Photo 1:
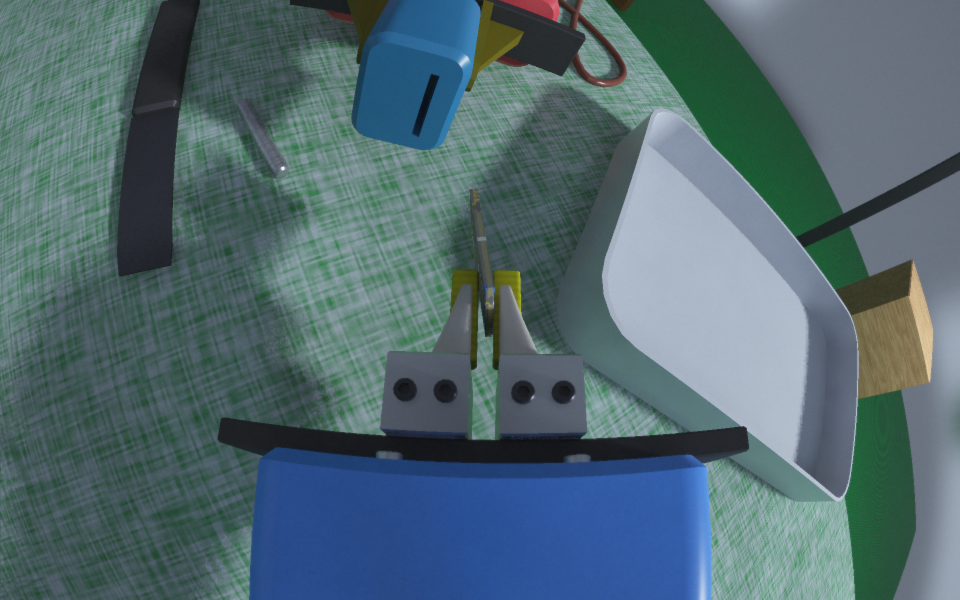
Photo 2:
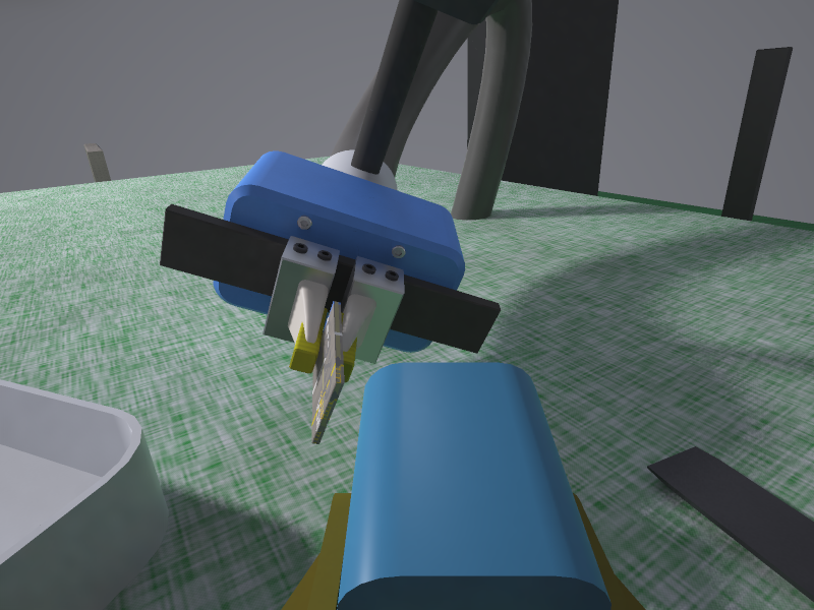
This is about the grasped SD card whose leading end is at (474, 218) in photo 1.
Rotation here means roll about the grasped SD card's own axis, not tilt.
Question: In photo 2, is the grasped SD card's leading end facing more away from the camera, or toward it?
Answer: toward
